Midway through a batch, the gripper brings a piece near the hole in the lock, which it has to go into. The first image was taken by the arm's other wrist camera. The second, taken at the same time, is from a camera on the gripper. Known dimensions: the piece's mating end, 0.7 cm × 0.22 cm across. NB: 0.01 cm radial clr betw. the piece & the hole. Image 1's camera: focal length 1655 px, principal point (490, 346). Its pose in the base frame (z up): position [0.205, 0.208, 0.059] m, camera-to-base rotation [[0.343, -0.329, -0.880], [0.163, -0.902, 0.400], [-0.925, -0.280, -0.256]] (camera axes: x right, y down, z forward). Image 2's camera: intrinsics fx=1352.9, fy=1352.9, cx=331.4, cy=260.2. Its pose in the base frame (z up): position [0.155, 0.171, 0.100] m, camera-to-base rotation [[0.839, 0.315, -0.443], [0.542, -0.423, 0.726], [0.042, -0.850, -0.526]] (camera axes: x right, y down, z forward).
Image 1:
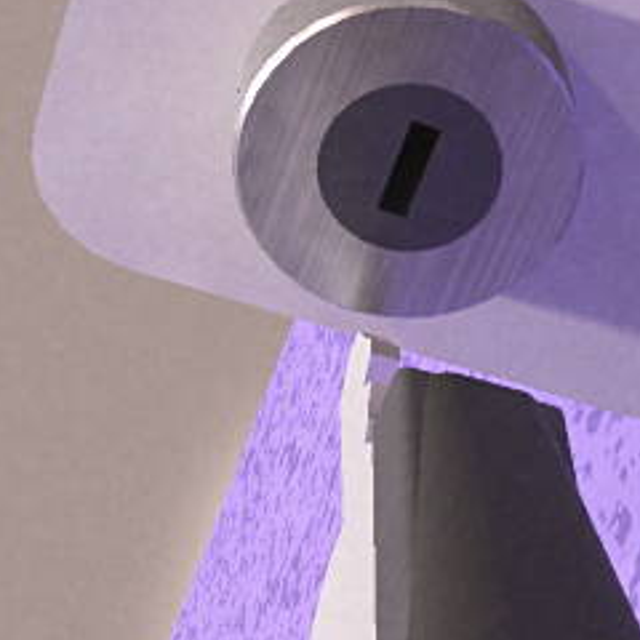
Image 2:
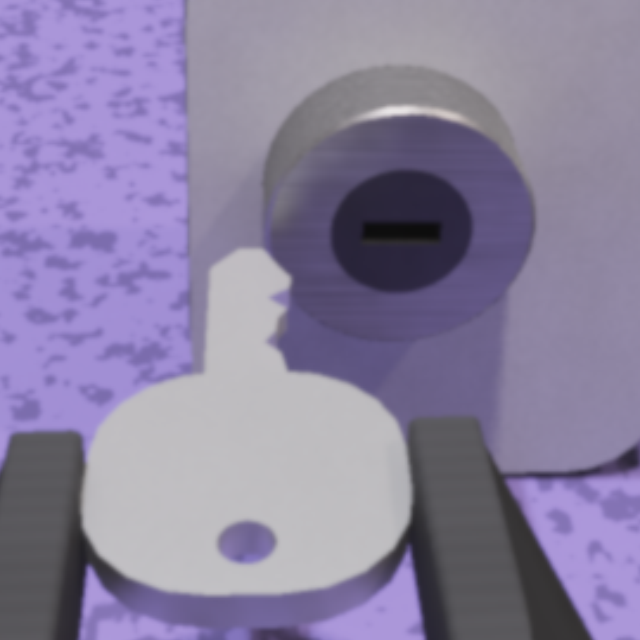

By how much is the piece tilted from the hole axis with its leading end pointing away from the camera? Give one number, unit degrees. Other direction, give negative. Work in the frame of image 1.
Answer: -2

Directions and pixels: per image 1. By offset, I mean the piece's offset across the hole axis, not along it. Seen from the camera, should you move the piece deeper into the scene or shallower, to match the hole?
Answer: Shallower

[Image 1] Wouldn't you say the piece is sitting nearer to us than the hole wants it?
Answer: No

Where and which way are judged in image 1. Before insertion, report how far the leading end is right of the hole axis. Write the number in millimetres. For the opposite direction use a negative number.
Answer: -3.5

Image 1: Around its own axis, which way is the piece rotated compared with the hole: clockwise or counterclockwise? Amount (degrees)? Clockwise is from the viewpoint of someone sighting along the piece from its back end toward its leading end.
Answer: Counterclockwise, 2 degrees
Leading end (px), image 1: (368, 346)
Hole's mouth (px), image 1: (409, 169)
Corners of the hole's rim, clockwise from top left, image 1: (412, 119), (444, 130), (408, 218), (376, 208)
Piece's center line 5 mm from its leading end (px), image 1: (370, 385)
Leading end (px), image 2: (251, 259)
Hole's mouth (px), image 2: (401, 232)
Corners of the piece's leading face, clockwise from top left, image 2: (239, 249), (262, 248), (263, 269), (239, 269)
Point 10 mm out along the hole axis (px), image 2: (414, 293)
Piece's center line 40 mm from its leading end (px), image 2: (246, 599)
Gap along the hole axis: 1.7 mm
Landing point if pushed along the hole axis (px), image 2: (250, 249)
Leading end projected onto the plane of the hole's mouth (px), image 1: (367, 334)

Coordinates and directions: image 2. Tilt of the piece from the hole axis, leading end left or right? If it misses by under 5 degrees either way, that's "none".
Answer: none
